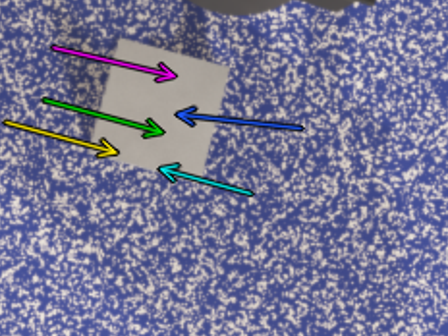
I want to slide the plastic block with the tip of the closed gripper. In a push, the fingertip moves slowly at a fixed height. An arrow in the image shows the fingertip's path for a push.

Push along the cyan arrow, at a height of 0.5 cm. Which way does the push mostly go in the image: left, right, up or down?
left

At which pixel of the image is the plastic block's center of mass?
[155, 112]

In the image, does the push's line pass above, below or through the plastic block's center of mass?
Below it

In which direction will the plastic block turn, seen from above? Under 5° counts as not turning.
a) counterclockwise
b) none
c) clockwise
c
